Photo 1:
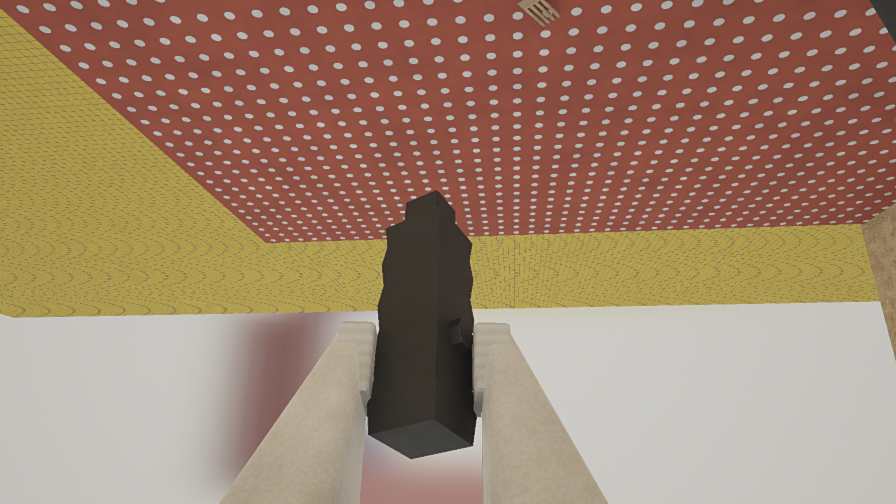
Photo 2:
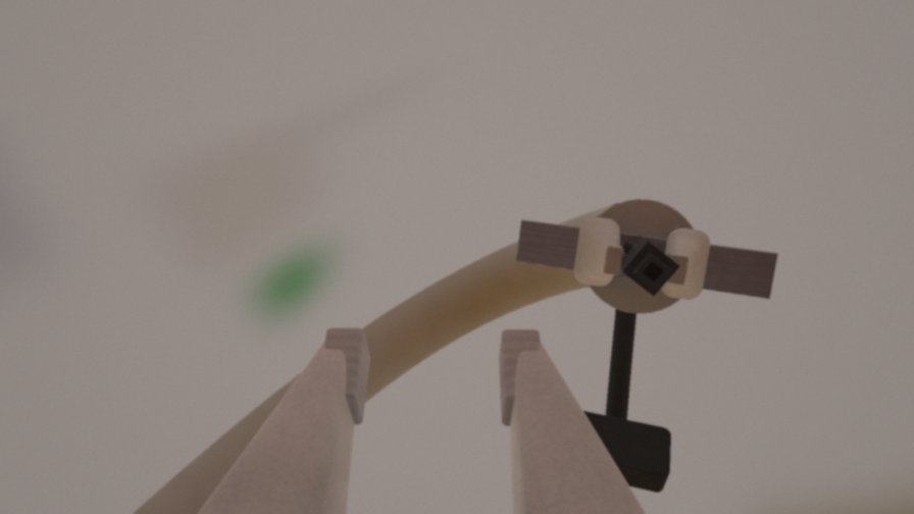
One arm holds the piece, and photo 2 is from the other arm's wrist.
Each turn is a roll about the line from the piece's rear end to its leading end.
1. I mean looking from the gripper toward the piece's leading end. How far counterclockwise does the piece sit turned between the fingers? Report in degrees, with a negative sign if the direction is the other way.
31
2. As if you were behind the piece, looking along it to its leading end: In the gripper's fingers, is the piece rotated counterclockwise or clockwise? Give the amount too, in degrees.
Counterclockwise, 31°
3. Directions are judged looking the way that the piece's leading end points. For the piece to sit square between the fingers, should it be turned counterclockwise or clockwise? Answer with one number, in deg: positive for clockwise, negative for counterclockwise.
31
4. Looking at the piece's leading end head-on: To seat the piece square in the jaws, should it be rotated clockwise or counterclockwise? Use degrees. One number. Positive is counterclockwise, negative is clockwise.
31
